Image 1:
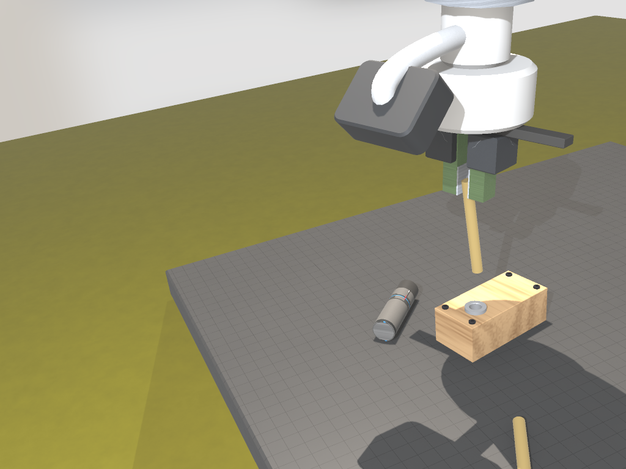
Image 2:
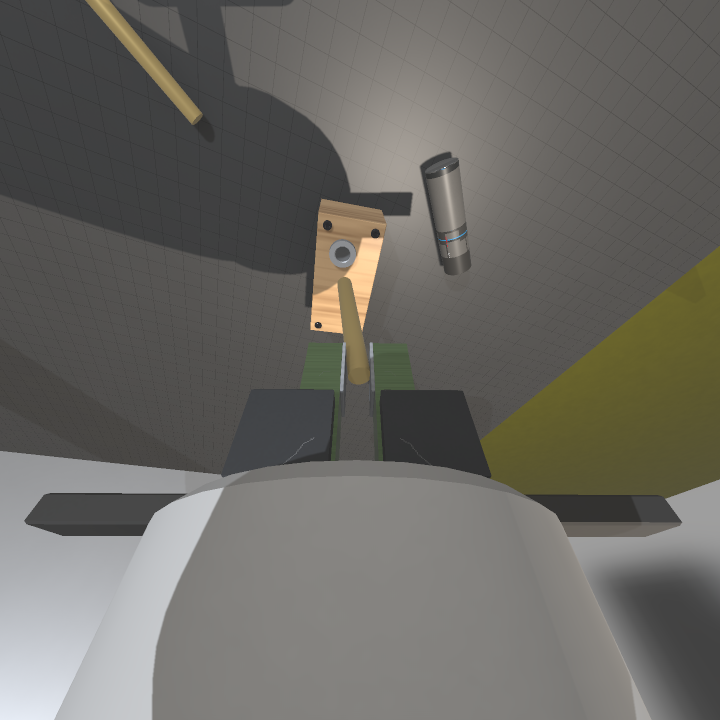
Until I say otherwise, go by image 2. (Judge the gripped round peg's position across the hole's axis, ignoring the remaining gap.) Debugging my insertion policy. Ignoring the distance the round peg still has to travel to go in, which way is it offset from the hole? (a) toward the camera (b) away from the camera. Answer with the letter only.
b
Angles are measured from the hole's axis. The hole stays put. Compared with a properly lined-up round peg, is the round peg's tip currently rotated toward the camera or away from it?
The tip is rotated 3.5° away from the camera.
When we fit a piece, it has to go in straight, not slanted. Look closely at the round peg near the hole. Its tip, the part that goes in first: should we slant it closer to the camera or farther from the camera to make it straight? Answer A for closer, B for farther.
A
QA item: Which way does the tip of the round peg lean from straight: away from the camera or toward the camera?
The tip leans 3.5° away from the camera.
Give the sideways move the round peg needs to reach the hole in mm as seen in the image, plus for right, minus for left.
-1.0 mm
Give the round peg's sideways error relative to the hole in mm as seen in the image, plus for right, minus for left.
+1.0 mm
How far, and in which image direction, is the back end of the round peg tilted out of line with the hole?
3.8° to the right
